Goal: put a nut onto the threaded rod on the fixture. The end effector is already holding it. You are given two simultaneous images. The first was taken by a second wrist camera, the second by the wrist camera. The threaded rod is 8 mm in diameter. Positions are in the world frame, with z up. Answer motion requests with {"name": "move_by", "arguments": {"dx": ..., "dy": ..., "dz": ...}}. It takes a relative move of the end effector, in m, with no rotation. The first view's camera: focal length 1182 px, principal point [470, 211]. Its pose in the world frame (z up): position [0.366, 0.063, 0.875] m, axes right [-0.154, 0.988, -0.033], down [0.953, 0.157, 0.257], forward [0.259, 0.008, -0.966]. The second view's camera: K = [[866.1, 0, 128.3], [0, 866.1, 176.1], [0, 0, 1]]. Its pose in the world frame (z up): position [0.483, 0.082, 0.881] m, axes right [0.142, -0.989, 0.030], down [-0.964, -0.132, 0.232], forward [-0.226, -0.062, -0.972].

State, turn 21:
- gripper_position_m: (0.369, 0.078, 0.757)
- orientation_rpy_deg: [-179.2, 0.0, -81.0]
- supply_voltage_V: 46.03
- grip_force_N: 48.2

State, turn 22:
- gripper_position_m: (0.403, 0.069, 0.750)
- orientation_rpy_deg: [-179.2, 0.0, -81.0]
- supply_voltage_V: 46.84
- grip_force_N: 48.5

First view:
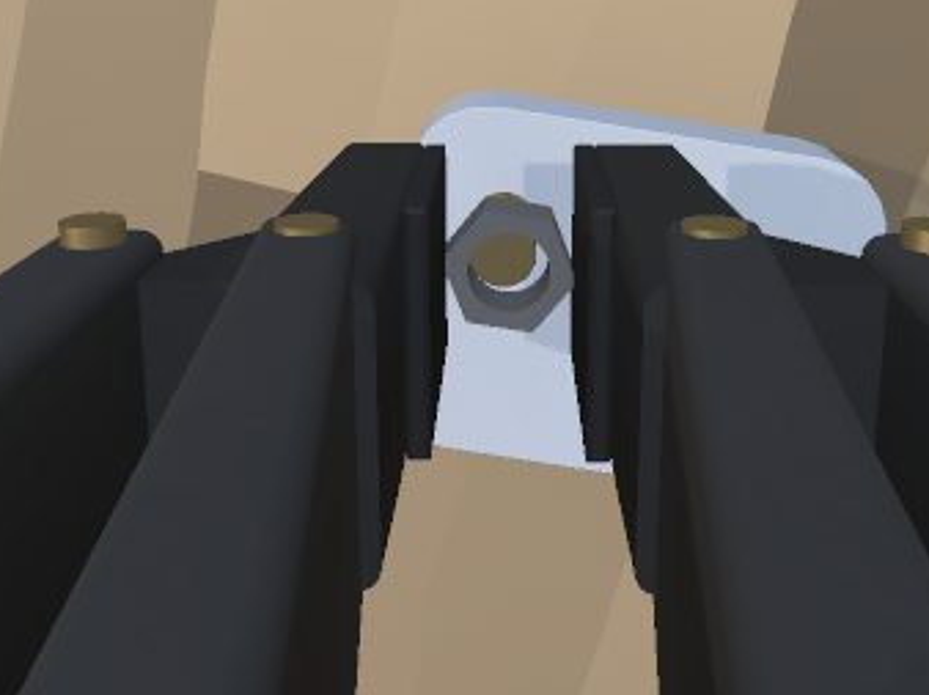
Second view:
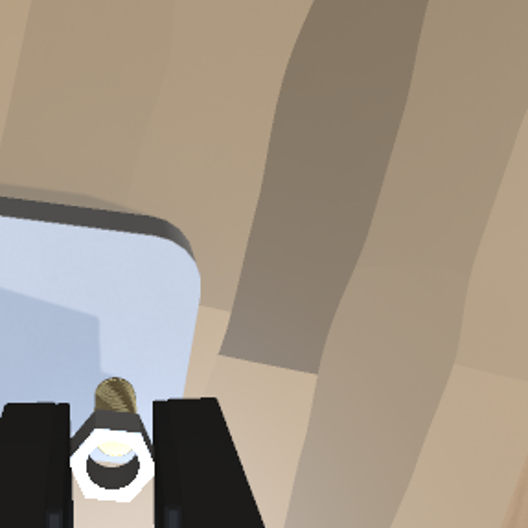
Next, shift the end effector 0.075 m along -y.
{"name": "move_by", "arguments": {"dx": 0.000, "dy": -0.075, "dz": 0.000}}
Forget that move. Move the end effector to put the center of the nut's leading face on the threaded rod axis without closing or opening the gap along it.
{"name": "move_by", "arguments": {"dx": 0.001, "dy": -0.001, "dz": 0.000}}
